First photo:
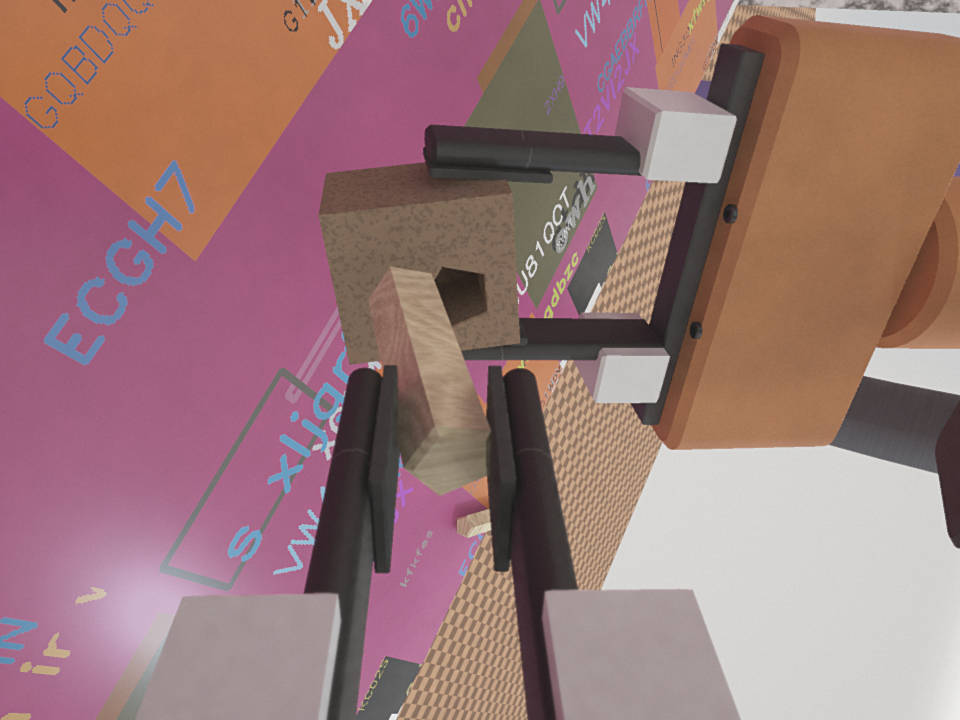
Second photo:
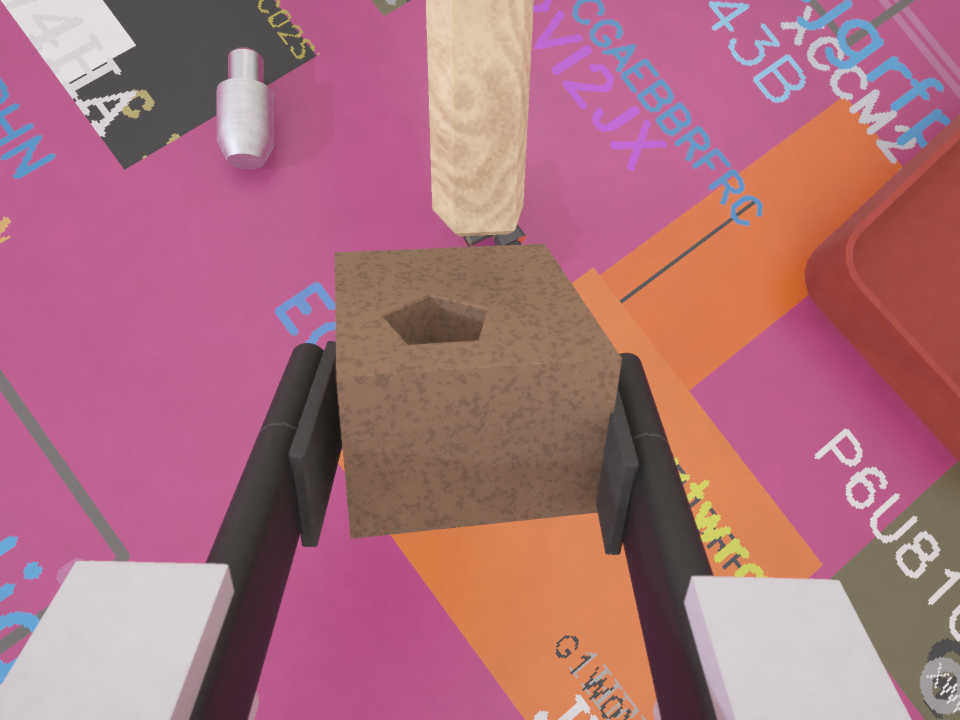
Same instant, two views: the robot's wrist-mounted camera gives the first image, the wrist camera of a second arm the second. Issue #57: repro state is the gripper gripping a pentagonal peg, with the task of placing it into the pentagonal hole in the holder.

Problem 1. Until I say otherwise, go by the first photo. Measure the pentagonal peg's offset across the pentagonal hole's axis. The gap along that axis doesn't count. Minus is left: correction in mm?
12.2 mm
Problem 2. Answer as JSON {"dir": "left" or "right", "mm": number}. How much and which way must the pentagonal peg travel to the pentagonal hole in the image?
{"dir": "right", "mm": 12.2}
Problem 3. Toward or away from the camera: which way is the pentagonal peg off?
Toward the camera
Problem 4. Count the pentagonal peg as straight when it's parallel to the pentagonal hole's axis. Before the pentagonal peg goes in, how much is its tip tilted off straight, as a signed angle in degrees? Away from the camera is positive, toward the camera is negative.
-2.1°
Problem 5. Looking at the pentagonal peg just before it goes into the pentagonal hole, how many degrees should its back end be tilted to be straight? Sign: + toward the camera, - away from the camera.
+2.1°
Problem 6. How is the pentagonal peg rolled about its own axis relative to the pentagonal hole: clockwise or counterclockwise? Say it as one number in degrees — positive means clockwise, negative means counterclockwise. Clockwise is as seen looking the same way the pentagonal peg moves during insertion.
3.0
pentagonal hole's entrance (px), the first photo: (456, 296)
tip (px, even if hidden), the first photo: (403, 293)
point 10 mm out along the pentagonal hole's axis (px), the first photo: (460, 316)
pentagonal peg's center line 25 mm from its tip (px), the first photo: (421, 353)
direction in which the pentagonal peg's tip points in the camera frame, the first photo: [-0.23, -0.55, 0.81]
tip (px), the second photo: (479, 220)
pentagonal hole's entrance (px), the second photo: (437, 319)
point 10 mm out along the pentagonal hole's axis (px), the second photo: (437, 259)
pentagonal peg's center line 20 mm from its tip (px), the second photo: (481, 95)
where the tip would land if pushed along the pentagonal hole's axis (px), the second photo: (478, 283)
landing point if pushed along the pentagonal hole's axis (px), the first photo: (401, 271)
